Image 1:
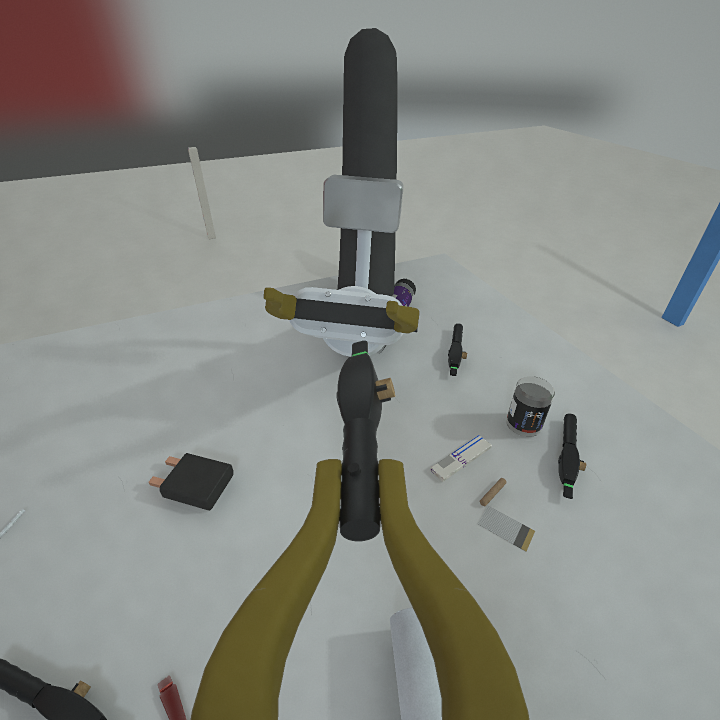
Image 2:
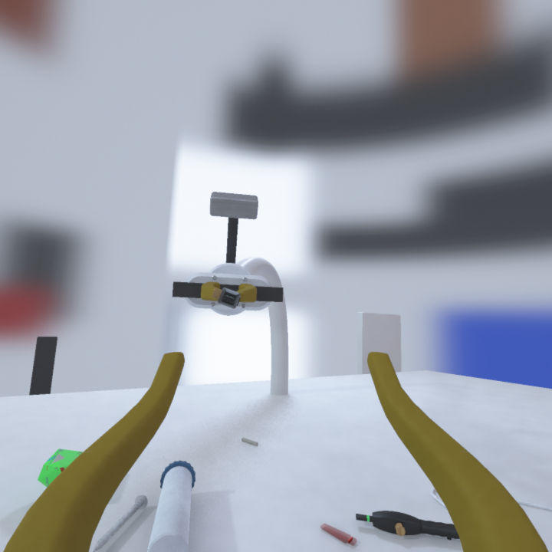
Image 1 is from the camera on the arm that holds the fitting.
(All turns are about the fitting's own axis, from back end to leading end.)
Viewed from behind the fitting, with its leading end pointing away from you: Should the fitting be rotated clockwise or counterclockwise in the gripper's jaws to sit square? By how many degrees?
clockwise, 17.1 degrees

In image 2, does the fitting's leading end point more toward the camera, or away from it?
toward
